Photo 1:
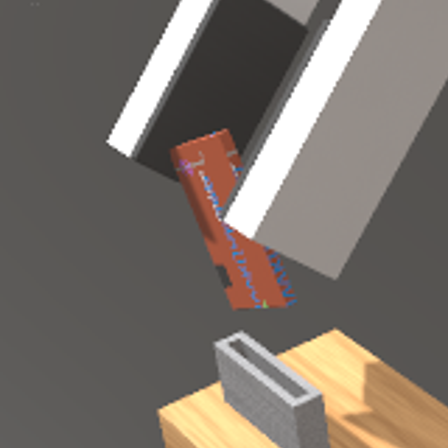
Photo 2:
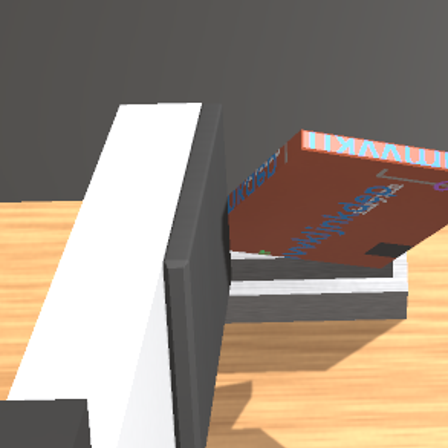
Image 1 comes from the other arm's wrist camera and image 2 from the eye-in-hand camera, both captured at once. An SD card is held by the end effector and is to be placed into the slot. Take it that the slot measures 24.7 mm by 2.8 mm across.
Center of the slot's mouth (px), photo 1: [266, 367]
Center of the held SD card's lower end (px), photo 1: [264, 306]
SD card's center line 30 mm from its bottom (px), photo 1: [201, 150]
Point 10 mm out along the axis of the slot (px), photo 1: [259, 322]
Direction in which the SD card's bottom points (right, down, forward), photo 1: [0.34, 0.91, 0.25]
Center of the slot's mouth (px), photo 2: [293, 268]
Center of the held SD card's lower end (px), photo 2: [287, 249]
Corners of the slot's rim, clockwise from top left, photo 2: [195, 260], [392, 255], [393, 277], [194, 282]
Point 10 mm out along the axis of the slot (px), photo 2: [289, 245]
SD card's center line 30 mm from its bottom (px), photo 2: [402, 162]
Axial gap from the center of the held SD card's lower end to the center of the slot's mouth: 13.0 mm
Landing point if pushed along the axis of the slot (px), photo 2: [293, 279]
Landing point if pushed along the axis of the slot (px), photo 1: [273, 364]

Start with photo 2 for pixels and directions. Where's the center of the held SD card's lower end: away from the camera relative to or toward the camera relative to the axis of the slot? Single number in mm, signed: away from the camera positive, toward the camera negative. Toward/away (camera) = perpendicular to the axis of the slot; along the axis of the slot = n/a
-1.4

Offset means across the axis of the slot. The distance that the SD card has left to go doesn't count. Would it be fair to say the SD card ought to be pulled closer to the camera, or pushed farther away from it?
pushed

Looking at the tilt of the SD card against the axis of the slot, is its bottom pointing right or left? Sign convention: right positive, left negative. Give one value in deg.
-25.8

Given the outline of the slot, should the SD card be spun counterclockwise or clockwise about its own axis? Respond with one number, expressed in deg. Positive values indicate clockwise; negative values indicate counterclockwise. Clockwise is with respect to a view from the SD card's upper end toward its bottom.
0.0

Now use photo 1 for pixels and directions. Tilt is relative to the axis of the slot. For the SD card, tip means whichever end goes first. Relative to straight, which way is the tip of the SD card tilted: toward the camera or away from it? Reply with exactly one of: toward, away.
toward

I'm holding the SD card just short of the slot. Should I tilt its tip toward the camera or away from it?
Away from the camera.

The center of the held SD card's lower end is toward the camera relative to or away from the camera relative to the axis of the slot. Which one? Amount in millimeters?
Away, 0.6 mm
